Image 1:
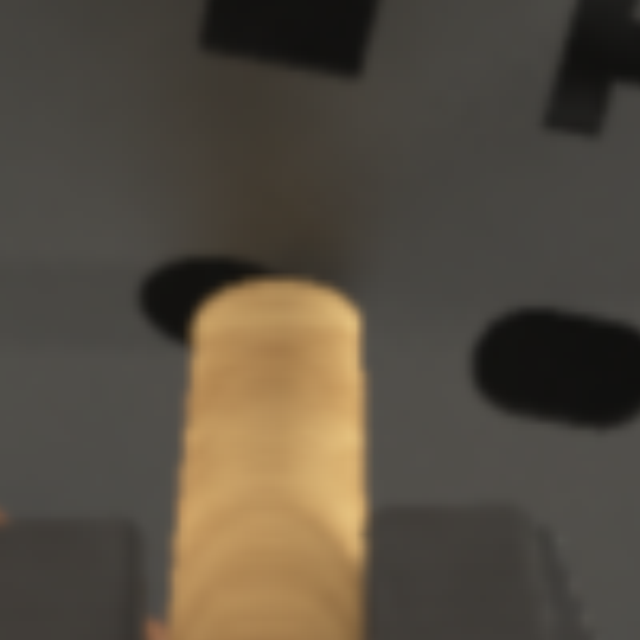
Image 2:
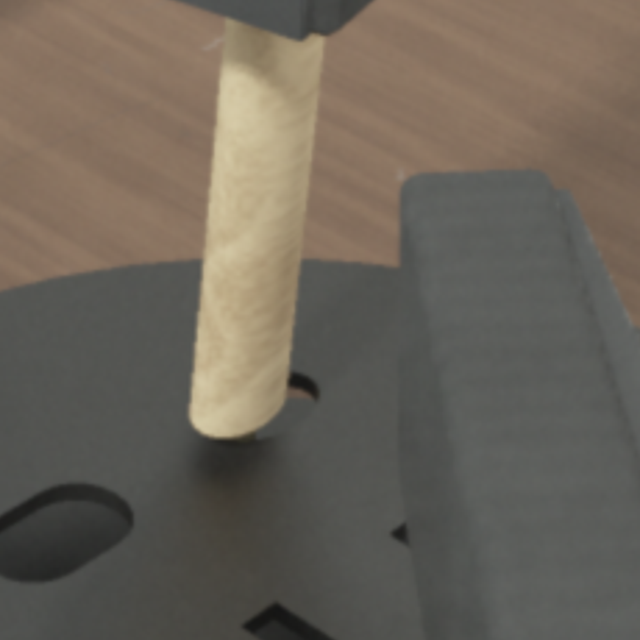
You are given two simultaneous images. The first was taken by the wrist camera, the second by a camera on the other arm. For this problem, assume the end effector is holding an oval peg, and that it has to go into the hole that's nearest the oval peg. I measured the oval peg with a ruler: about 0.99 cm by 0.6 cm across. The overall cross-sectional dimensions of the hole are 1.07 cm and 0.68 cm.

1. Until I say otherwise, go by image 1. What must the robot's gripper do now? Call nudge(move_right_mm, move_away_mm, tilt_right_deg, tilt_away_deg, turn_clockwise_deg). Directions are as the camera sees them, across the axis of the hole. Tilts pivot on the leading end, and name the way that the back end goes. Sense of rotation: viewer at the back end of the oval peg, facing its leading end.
nudge(-3.3, -0.4, 2, 1, 14)
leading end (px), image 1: (277, 326)
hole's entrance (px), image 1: (223, 306)
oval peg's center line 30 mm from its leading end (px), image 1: (268, 588)
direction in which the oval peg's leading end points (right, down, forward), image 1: [0.04, -0.45, 0.89]
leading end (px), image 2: (238, 401)
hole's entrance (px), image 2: (262, 404)
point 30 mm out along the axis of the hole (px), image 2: (288, 55)
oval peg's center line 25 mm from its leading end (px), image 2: (268, 105)
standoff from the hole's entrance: 2 mm
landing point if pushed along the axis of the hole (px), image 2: (236, 424)
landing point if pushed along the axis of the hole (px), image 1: (276, 310)
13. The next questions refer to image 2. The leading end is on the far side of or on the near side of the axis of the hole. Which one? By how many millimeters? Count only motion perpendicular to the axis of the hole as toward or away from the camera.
near side, 3 mm
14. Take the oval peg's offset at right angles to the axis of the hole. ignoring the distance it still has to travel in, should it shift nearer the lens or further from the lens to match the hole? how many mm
further from the lens, 3 mm
